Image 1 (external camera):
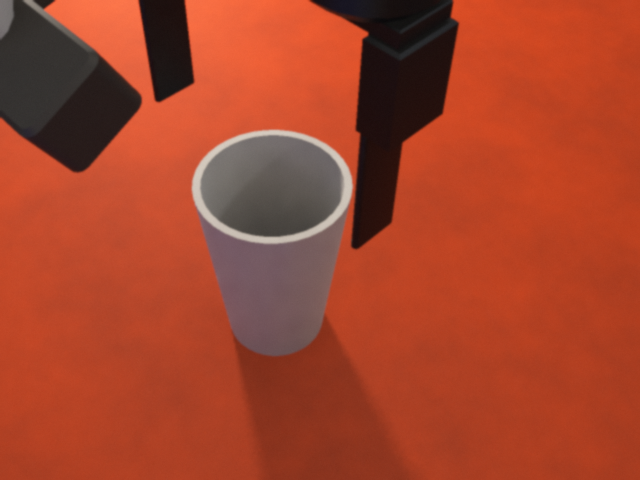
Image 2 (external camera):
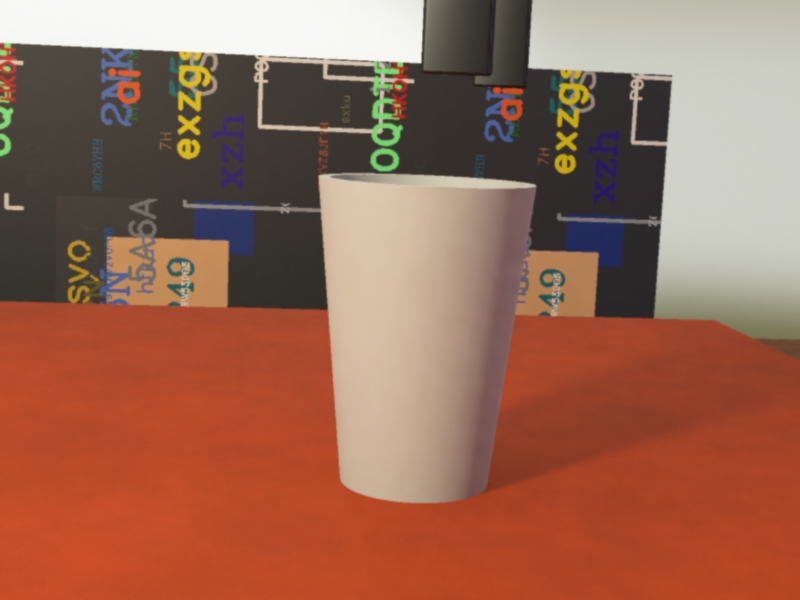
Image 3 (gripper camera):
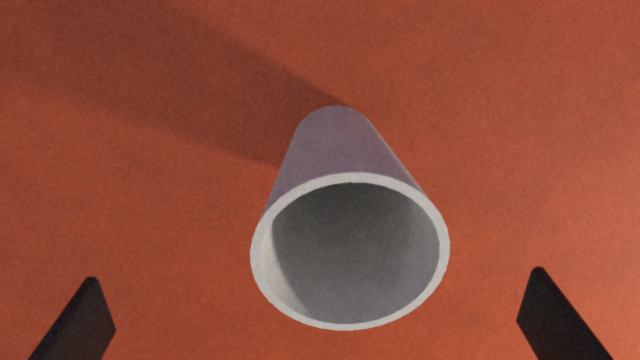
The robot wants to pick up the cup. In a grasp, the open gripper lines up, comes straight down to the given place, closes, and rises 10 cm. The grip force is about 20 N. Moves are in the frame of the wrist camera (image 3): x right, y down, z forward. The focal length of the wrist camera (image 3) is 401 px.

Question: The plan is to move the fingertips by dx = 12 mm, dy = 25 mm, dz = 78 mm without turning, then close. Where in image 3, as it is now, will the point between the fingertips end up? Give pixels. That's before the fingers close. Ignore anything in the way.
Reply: (344, 302)

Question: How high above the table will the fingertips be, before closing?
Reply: 75 mm

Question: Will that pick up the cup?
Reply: No
